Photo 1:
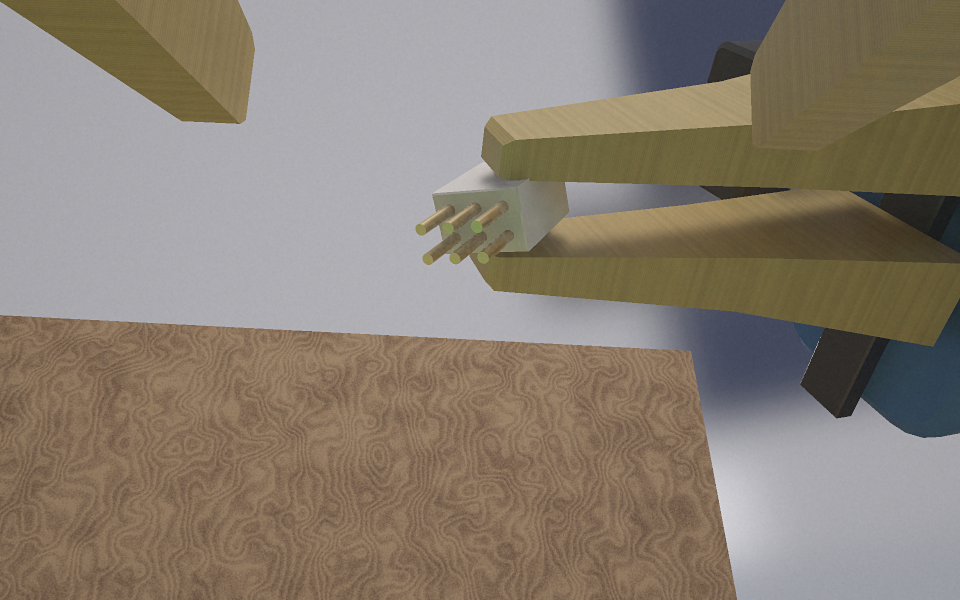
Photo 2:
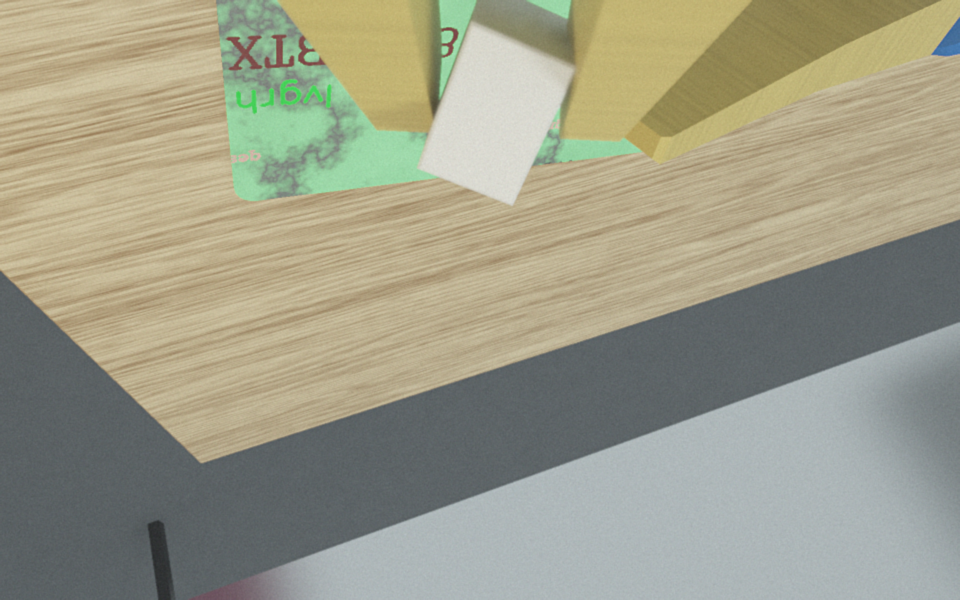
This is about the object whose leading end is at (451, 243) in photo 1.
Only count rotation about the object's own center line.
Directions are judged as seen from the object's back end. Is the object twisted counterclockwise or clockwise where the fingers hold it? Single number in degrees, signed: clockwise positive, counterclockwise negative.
+20
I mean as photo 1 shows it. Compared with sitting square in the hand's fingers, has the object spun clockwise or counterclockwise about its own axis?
Counterclockwise
